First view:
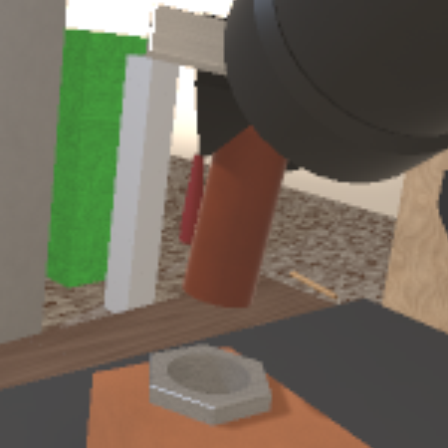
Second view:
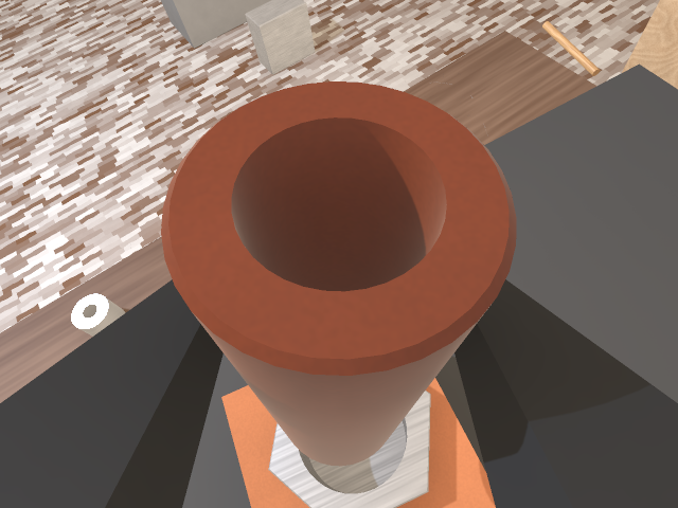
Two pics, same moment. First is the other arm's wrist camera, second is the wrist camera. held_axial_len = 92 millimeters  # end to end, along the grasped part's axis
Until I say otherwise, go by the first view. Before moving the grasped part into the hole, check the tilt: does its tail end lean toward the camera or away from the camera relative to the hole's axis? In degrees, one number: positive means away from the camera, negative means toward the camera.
2
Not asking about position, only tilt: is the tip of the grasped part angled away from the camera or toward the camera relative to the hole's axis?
Toward
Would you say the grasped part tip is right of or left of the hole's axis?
Left
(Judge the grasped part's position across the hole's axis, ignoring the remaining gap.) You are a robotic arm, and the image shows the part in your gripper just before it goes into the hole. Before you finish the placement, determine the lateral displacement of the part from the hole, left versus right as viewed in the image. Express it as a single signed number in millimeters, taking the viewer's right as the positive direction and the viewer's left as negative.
-0.8 mm
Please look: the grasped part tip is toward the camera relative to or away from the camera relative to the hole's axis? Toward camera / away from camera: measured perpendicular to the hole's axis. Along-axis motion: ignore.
Away
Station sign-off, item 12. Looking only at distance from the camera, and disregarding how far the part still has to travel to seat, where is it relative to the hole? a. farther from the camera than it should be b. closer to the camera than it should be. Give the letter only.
a
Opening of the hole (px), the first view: [209, 373]
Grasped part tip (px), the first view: [217, 293]
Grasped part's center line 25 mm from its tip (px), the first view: [230, 240]
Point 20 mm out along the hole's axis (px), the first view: [214, 331]
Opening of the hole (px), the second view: [351, 430]
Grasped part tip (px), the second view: [338, 400]
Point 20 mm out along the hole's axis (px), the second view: [345, 421]
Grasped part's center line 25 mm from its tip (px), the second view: [338, 378]
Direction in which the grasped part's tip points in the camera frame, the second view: [0.00, 0.49, 0.87]
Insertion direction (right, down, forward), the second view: [0.11, 0.49, 0.87]
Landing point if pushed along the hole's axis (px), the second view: [350, 422]
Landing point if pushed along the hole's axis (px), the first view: [207, 370]
